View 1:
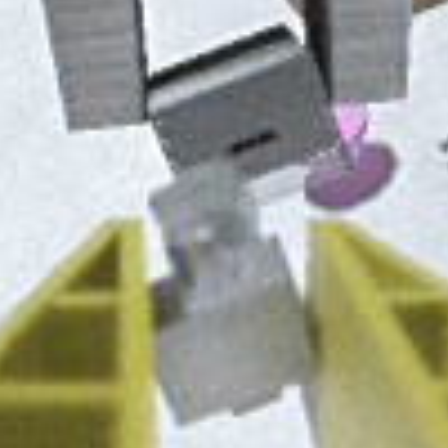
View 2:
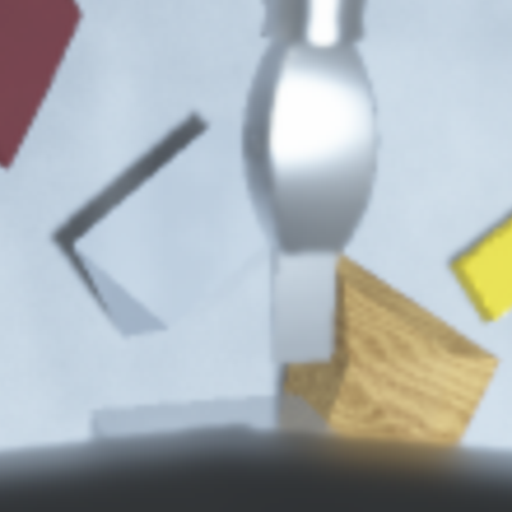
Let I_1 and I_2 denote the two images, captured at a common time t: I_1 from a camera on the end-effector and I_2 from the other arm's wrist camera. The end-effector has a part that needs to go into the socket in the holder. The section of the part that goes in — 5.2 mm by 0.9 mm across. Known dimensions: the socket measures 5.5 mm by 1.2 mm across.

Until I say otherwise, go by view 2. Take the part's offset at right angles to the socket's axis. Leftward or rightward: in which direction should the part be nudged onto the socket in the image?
Leftward
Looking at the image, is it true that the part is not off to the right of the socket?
No
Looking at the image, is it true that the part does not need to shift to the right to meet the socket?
Yes
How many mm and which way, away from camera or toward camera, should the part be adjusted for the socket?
1.1 mm toward the camera.
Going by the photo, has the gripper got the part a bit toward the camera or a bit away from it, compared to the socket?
A bit away from the camera, 1.1 mm.
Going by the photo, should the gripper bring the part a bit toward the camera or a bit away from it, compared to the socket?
A bit toward the camera, 1.1 mm.
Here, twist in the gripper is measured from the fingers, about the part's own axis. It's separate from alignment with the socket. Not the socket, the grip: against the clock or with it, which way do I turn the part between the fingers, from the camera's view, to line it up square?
with
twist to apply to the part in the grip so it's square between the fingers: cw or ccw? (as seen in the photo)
cw
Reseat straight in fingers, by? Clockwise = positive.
+22°
